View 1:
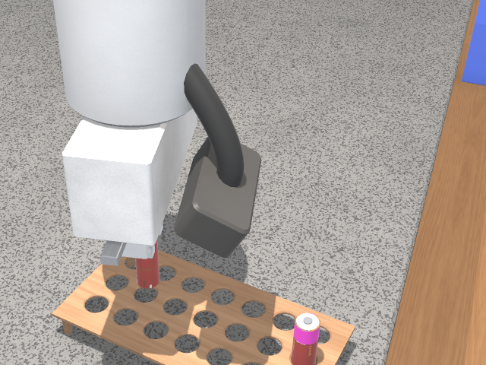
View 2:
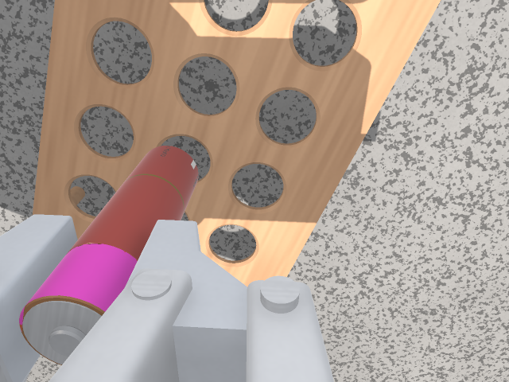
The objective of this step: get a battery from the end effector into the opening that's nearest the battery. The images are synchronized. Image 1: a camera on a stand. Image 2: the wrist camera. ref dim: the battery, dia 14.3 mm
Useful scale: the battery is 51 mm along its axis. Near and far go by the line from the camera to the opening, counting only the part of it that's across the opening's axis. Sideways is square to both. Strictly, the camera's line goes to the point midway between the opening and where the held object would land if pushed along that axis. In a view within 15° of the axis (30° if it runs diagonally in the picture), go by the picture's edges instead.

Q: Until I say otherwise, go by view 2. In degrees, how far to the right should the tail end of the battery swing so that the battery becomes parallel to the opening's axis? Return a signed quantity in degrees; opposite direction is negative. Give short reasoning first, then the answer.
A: Tip at (170, 171)
50 mm back along its center line: (71, 337)
If it were straight, that would be at (76, 337)
The difference has a component of 5.2 px to the left
At about 7.76 px/mm, that's 5.2 / 7.76 = 0.7 mm
Its tail end leans asin(0.7 / 50) = 1° that way, so its tip points to the right
=> 1
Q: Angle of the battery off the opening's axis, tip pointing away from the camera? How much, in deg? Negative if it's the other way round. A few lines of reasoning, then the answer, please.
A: If it were straight, the battery would be seen about 30° from end-on
It's seen about 31° from end-on
Its tail end leans 31 - 30 = 1° further from the camera, so its tip points nearer to the camera
=> -1
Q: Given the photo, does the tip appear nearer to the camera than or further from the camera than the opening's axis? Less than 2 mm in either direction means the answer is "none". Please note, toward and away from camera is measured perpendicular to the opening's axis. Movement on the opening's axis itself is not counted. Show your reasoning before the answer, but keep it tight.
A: View 2: tip at (170, 171), opening at (183, 162)
View 1: tip at (148, 281), opening at (145, 293)
Let g be the gap along the axis, d the offset away from view 2's camera, and s the offset to the right in view 2
s ≈ -1.7 mm
In view 2 it looks 3.5 mm out along the axis: 0.47 g + 0.88 d + 0.02 s = 3.5
In view 1 it looks 7.3 mm out along the axis: 0.71 g + 0.51 d - 0.49 s = 7.3
Solving: g = 10.1 mm, d = -1.4 mm
=> none
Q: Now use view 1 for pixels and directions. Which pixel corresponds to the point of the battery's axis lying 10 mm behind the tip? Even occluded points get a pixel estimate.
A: (147, 269)
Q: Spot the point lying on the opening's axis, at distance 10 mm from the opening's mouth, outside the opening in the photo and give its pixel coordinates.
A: (144, 281)
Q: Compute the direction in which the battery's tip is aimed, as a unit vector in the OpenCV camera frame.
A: [-0.03, 0.81, 0.59]
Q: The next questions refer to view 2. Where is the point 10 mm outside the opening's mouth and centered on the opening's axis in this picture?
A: (174, 179)
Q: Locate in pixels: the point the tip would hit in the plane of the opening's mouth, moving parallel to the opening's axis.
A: (179, 154)
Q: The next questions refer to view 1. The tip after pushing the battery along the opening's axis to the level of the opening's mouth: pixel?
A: (149, 292)
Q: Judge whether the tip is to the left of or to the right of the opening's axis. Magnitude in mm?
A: 2.4 mm right
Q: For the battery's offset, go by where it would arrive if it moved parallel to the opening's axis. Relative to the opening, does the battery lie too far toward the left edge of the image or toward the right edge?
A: It lies too far toward the right edge.
